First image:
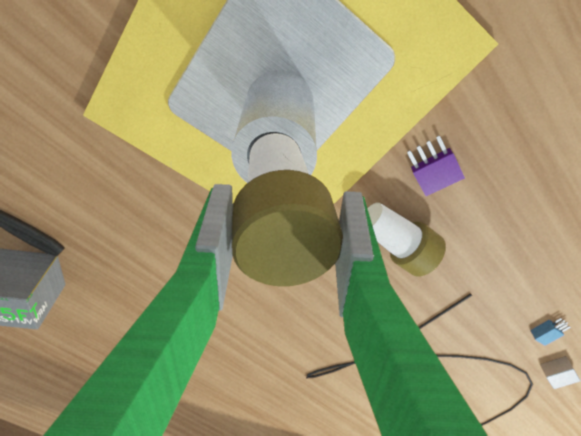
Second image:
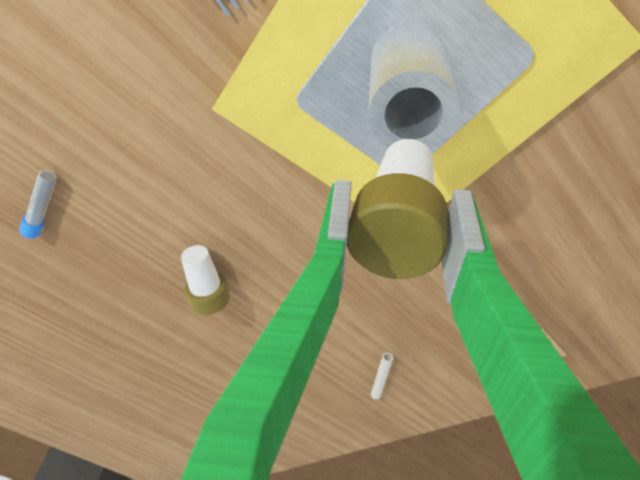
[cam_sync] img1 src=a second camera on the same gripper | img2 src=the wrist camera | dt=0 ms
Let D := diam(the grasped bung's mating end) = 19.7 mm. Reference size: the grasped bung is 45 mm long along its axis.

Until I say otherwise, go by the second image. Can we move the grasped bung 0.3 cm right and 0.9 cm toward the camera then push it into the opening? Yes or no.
No. Swing the grasped bung's back end 7° right and 3° away from the camera, pivoting on its leading end. Then make that move, and guide it straight in.
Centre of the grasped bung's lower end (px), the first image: x=275, y=156
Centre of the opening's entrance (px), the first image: x=274, y=156
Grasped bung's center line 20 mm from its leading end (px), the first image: x=280, y=192
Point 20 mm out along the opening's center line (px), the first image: x=270, y=186
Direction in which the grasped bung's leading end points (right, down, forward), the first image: [-0.10, -0.63, 0.77]
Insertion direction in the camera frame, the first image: [0.02, -0.61, 0.79]
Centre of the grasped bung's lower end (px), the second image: x=408, y=160
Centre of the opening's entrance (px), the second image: x=413, y=114
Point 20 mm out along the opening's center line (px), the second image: x=416, y=144
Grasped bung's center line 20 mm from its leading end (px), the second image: x=402, y=194
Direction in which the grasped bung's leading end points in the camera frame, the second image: [0.23, -0.65, 0.73]
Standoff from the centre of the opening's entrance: 1.6 cm
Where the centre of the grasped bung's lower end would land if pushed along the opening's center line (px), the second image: x=406, y=136
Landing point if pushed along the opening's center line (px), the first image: x=277, y=134
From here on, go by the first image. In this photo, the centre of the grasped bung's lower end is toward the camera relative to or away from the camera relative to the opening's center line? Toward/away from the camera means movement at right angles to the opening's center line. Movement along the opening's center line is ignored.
Toward
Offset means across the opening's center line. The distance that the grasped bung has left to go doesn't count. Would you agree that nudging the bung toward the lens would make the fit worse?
Yes
